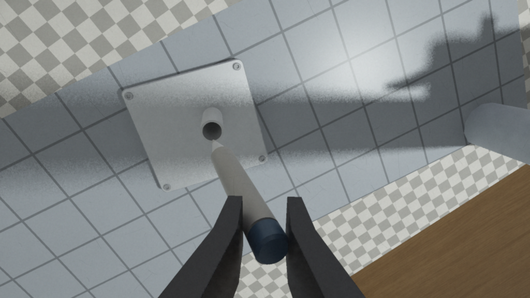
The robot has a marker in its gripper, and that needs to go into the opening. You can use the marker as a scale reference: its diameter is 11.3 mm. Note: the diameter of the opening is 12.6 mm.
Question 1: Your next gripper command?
Tilt the marker's back end 11 degrees left and 5 degrees toward the top of the picture, pivoting on its leading end. Move the marker 1 mm left and 3 mm toward the bottom of the picture. Then push it straight in.
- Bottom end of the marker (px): (213, 140)
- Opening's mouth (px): (212, 131)
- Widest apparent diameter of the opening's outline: 20 px
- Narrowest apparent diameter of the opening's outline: 18 px
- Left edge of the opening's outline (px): (202, 131)
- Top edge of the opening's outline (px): (211, 122)
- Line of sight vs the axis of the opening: 15 degrees
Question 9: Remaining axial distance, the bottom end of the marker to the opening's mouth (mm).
Can't tell exactly from nearly end-on: roughly 23 to 44 mm. A side view would help.
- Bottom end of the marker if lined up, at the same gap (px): (211, 145)
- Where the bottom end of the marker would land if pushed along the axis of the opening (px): (213, 126)
